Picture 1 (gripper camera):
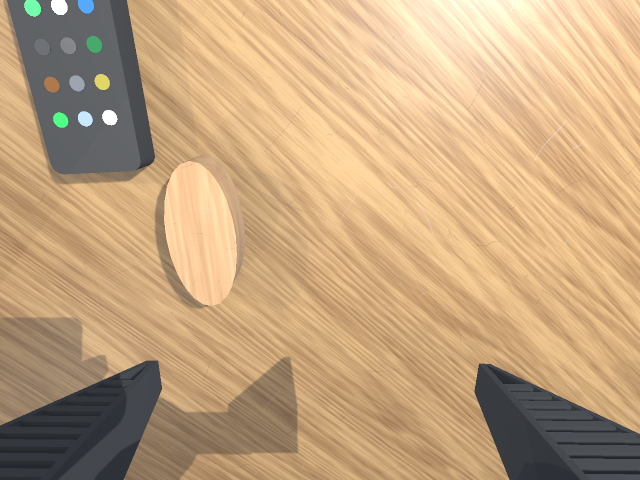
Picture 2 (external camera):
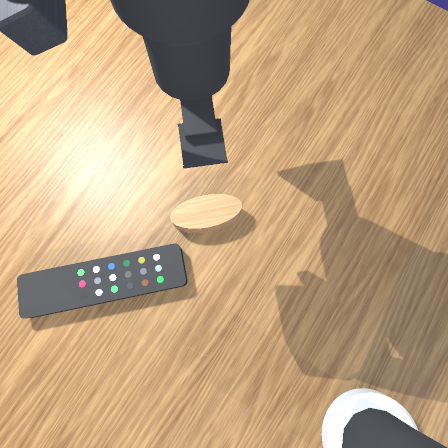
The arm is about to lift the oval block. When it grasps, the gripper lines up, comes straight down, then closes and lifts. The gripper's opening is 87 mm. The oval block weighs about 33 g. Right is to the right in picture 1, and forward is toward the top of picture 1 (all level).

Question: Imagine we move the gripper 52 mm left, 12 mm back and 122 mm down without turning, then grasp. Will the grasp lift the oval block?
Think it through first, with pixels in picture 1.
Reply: Open fingertips: [153, 254] and [304, 256]
Their height above the table: 6 mm
Way in: clear.
The fingers overlap it by 19 mm from their tips.
Width at the pads: 34 mm
Once gripped, the pads press on it about 5° from head-on.
Weight: about 33 g
Center of mass: [207, 230], 17 mm horizontally from the middle of where it's gripped
The pads can hold that.
Answer: Yes
